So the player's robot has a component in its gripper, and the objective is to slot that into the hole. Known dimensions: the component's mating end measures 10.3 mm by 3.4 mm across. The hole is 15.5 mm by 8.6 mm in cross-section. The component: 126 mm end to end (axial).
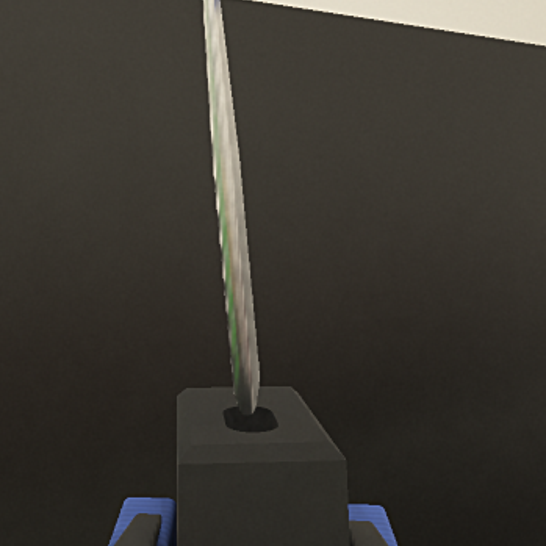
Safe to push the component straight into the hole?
Not yet. Tilt the component's rear end 4 degrees to the right and 8 degrees away from the viewer, pivoting on its leading end. Roll it 16 degrees anticlockwise, as seen from its rear end. Shift the component 4 mm toward the viewer. Then push it straight in.
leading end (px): (249, 407)
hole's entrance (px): (249, 418)
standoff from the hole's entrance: 1 mm
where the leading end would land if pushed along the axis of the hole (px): (249, 411)
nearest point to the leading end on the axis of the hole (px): (249, 414)
